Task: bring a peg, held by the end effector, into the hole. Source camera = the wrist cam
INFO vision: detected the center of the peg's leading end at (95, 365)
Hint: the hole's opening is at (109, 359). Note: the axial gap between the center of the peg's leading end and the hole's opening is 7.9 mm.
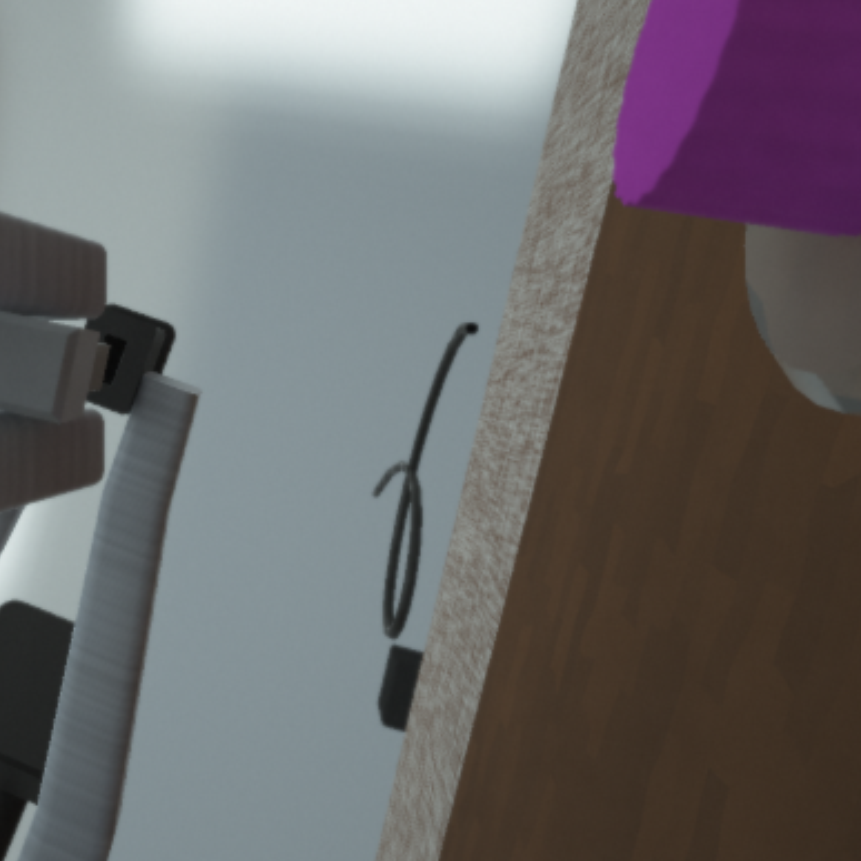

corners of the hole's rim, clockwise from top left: (106, 333), (127, 341), (111, 385), (91, 377)
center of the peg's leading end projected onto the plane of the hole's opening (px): (102, 365)
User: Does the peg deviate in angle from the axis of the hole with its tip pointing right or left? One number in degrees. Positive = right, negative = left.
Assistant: 0
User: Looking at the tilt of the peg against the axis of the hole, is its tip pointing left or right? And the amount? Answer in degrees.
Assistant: 0 degrees
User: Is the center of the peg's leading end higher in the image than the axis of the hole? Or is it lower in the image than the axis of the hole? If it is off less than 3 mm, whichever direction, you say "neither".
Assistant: neither
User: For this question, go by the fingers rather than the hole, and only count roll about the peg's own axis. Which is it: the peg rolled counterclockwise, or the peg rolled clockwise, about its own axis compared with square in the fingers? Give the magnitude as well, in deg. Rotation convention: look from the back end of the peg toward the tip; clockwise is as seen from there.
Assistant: clockwise, 11 degrees
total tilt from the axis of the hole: 0 degrees
